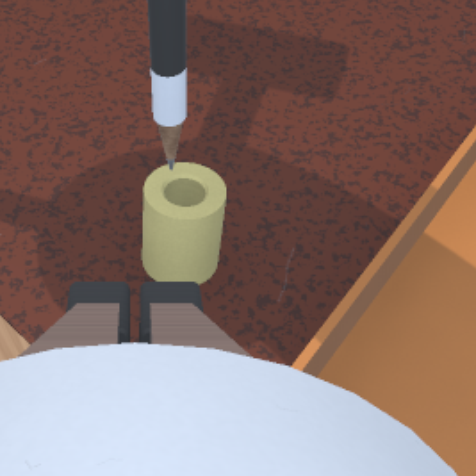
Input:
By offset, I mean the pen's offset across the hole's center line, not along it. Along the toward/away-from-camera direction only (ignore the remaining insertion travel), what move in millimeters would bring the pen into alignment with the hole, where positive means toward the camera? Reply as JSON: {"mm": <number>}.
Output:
{"mm": -13}
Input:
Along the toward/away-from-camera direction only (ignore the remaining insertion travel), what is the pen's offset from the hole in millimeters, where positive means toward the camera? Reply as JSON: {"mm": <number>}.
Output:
{"mm": 13}
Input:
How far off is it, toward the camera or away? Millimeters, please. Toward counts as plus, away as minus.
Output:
+13 mm
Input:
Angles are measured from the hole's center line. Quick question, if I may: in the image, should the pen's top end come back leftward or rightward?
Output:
It should come back 3° rightward.
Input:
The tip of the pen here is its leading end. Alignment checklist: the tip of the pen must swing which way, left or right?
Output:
left
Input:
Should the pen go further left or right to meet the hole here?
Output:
right
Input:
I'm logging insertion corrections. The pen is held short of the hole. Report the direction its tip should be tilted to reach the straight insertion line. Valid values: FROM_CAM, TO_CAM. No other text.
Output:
TO_CAM
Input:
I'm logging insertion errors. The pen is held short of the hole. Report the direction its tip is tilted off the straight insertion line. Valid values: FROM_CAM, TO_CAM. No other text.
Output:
FROM_CAM
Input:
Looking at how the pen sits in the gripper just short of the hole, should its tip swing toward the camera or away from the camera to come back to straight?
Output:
Its tip should swing 4° toward the camera.
